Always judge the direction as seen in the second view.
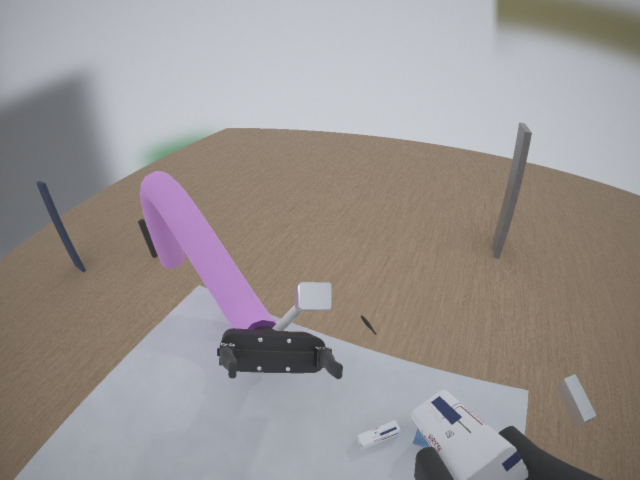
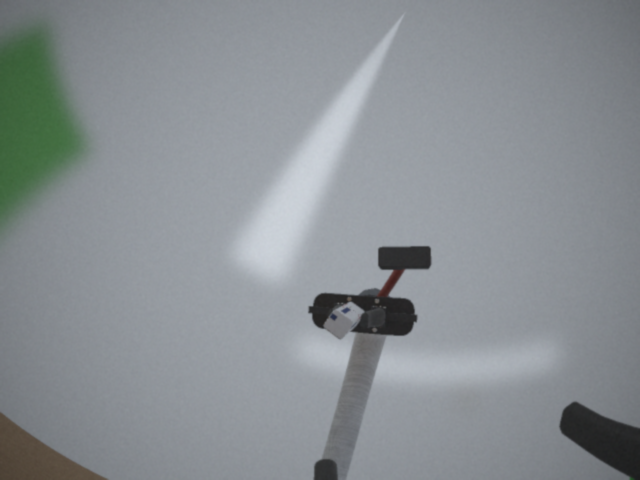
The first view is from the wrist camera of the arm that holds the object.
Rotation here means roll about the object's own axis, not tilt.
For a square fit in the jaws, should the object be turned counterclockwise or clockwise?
counterclockwise
